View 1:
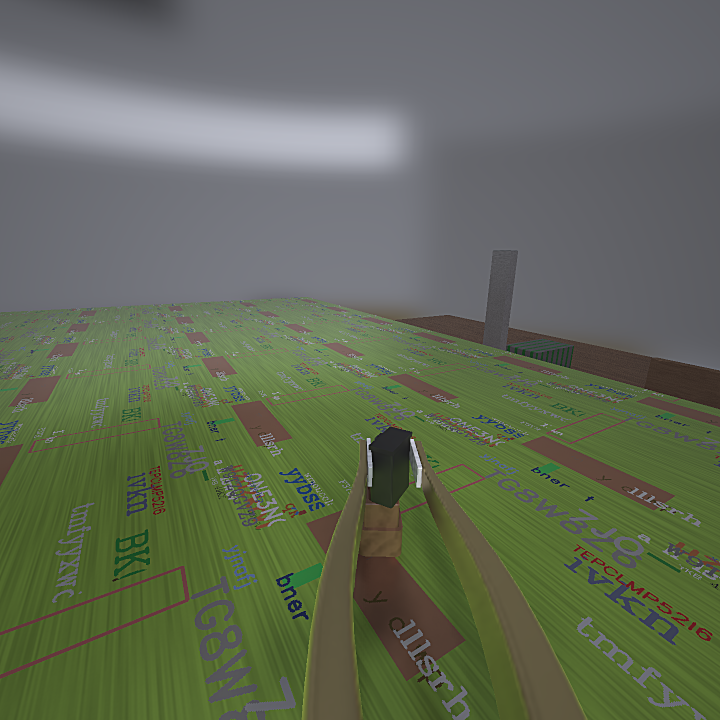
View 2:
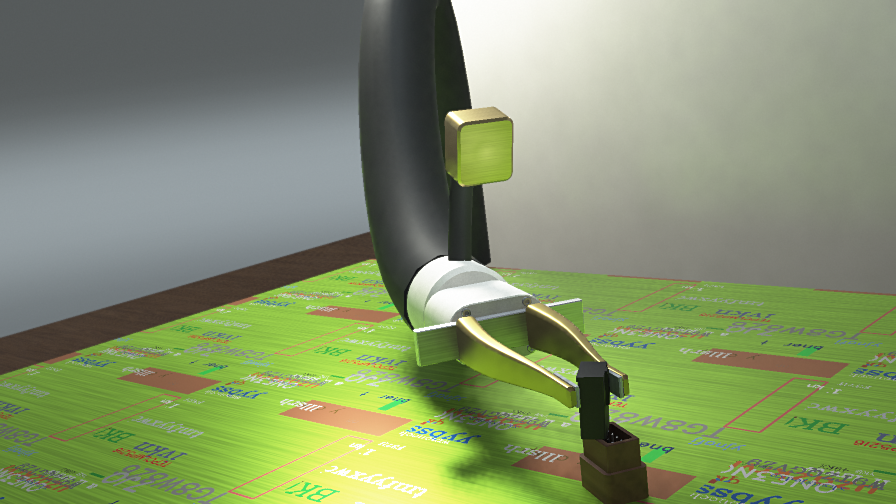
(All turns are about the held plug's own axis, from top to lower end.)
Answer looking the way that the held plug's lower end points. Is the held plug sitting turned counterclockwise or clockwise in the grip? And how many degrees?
clockwise, 30 degrees

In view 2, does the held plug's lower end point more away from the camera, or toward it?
away
